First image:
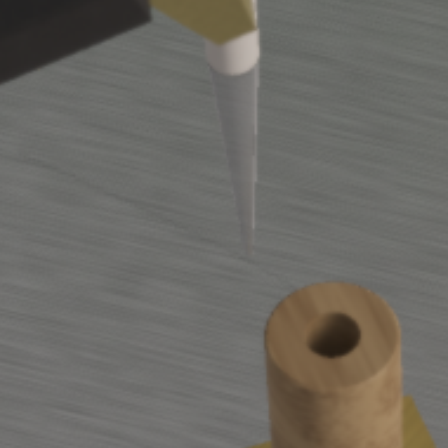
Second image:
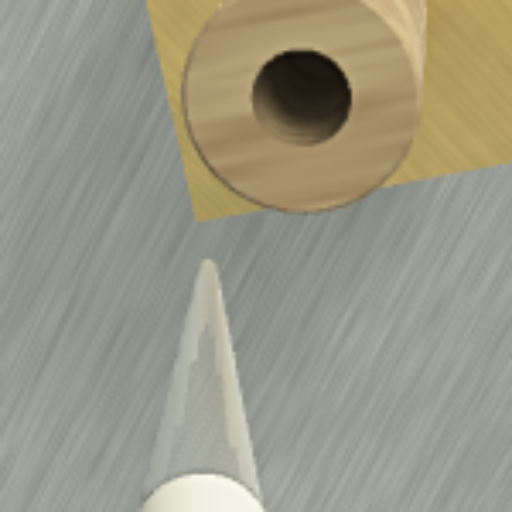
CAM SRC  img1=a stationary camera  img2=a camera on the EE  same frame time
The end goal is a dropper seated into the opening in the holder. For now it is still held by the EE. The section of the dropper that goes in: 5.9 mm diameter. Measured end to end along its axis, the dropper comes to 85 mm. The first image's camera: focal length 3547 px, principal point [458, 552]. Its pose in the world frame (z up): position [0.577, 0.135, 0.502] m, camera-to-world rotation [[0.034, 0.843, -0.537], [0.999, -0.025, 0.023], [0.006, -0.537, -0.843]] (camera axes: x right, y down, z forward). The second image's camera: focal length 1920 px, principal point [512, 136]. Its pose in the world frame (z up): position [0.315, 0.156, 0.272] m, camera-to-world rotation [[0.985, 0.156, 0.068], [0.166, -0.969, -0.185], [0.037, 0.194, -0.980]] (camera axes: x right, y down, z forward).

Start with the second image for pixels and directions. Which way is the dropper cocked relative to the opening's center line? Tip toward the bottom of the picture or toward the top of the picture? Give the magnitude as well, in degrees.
1° up
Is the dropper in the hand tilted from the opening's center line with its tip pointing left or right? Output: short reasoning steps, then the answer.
Tip at [207, 267]
30 mm back along its center line: [203, 425]
If it were straight, that would be at [139, 418]
The difference has a component of 63.3 px right
At about 19.28 px/mm, that's 63.3 / 19.28 = 3.3 mm
Its back end leans asin(3.3 / 30) = 6° that way, so its tip points left
Answer: left
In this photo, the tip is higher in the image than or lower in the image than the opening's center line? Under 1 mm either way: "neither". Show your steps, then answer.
Tip at [207, 267], opening at [301, 98]
Gap along the axis ≈ 12.6 mm
Pushed straight in, it lands at [228, 223]
Its miss has a component of 124.7 px toward the bottom of the picture
Scale that way ≈ 13.33 px/mm
Offset = 124.7 / 13.33 = 9.4 mm
Answer: lower
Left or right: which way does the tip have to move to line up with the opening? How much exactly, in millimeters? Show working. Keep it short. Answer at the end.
Tip at [207, 267], opening at [301, 98]
Gap along the axis ≈ 12.6 mm
Pushed straight in, it lands at [228, 223]
Its miss has a component of 76.8 px left
Scale that way ≈ 13.68 px/mm
Offset = 76.8 / 13.68 = 5.6 mm
Answer: 5.6 mm right
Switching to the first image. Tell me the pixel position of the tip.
[248, 252]
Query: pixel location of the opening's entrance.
[332, 334]
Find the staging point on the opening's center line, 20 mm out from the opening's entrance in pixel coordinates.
[328, 239]
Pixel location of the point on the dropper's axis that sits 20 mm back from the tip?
[241, 166]
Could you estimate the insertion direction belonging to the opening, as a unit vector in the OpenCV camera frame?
[-0.01, 0.54, 0.84]
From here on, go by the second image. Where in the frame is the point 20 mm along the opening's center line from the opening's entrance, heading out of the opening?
[279, 153]
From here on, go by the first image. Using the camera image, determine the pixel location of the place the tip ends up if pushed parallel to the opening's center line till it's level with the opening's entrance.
[253, 311]
